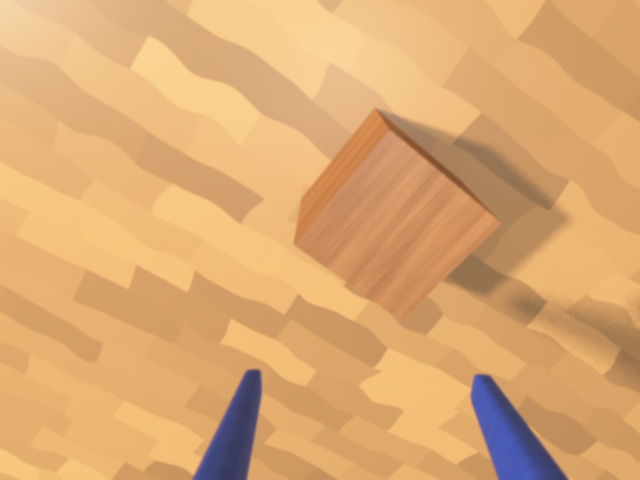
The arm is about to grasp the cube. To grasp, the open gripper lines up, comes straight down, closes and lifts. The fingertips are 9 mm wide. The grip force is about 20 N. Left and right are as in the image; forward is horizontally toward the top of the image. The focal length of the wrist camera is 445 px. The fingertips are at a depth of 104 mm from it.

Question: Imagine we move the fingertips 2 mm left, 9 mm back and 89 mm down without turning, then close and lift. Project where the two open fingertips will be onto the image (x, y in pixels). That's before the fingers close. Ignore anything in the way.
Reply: [288, 250] and [403, 252]

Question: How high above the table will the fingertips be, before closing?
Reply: 13 mm

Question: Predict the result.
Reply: A finger hits the cube on the way in.

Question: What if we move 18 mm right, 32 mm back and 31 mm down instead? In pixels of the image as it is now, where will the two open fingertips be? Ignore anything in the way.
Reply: [334, 392] and [485, 396]

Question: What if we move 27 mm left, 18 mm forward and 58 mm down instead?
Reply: [203, 220] and [348, 222]

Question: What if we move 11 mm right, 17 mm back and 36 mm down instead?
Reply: [314, 346] and [466, 349]

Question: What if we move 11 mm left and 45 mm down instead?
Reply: [247, 285] and [397, 288]

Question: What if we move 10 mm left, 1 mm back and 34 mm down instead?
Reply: [244, 305] and [406, 308]

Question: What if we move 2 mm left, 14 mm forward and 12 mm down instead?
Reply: [257, 304] and [458, 308]

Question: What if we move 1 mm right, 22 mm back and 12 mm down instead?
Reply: [273, 414] and [450, 418]

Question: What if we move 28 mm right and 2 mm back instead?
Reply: [381, 391] and [591, 395]
